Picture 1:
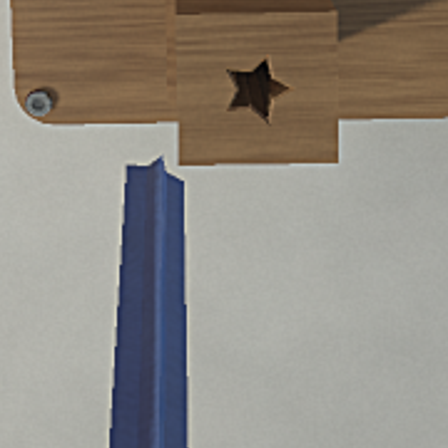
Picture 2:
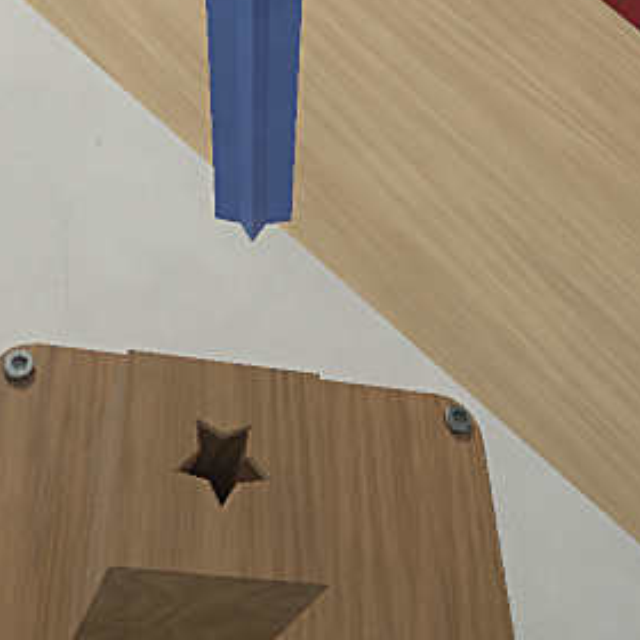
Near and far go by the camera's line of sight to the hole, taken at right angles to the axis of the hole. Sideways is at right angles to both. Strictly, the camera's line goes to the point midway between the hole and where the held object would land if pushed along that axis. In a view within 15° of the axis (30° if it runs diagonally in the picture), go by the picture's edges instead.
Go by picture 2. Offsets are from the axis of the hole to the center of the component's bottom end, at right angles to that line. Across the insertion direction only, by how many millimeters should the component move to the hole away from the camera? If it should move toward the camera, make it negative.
-13.2 mm
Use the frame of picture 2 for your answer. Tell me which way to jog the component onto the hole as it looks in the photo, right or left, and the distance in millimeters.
Right, 9.9 millimeters
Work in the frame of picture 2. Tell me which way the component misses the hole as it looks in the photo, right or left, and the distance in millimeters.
Left, 9.9 millimeters
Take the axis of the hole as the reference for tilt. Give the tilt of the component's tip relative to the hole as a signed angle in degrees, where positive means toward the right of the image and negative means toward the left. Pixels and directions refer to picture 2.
+14°
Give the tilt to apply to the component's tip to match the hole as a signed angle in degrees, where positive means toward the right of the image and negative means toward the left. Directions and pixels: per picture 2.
-14°
